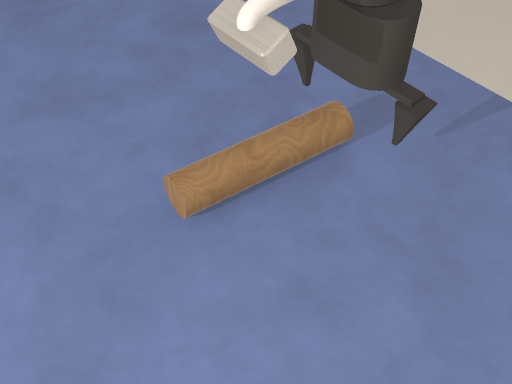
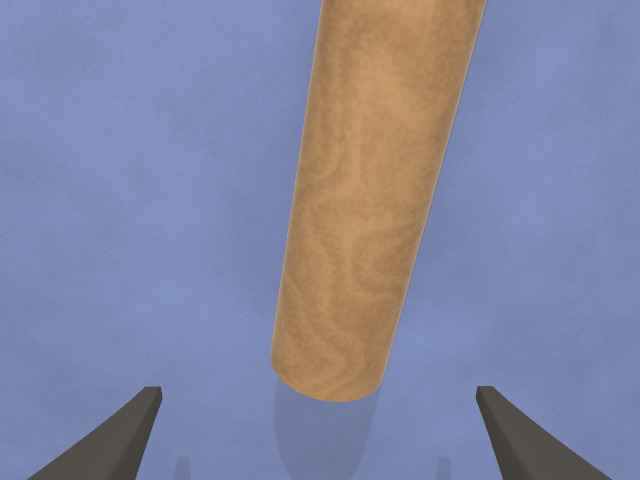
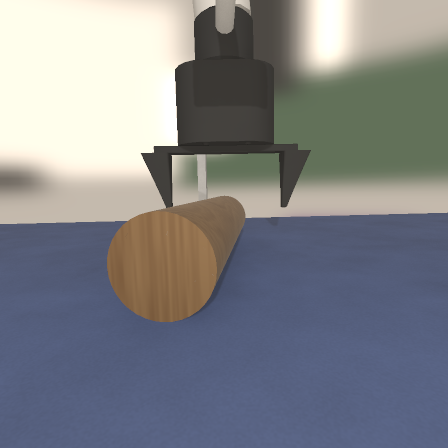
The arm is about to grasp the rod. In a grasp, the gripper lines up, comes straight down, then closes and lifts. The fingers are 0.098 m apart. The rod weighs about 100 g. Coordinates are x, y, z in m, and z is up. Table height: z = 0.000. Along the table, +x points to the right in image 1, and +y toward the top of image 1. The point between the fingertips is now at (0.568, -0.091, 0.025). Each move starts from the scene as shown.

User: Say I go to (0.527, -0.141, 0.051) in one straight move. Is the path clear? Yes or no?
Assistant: Yes

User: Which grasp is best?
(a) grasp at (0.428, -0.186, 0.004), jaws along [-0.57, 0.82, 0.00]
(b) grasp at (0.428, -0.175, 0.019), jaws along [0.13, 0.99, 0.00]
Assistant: (a)

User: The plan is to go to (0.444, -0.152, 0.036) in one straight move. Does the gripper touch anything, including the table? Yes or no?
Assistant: No

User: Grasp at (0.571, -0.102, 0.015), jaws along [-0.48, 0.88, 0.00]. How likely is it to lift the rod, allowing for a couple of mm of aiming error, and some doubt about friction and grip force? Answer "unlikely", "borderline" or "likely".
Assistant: unlikely

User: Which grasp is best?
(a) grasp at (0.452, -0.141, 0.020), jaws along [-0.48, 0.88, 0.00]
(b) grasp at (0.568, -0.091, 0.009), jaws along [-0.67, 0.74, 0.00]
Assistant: (a)

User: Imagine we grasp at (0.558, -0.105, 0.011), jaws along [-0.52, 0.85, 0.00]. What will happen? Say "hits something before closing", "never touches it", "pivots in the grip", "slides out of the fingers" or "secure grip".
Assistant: secure grip

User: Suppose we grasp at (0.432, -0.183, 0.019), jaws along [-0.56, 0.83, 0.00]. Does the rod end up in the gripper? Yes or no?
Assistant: Yes

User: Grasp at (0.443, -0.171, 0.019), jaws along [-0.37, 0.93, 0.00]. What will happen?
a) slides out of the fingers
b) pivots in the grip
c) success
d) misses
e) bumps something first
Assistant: c
